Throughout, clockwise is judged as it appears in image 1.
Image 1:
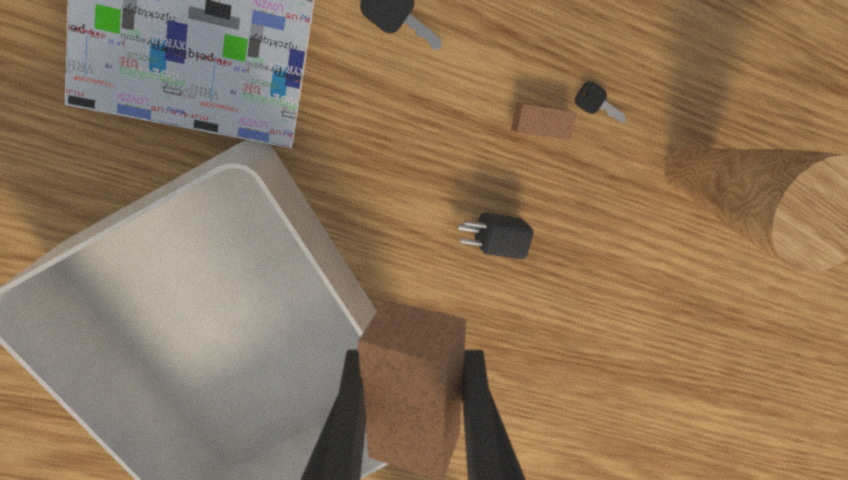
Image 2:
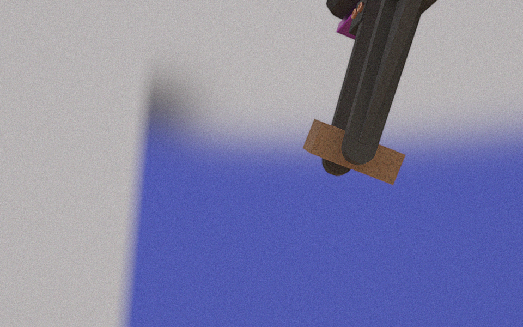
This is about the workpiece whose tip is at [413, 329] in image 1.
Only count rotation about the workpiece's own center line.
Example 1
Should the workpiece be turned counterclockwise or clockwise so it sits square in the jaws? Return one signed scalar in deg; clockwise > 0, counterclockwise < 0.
-20
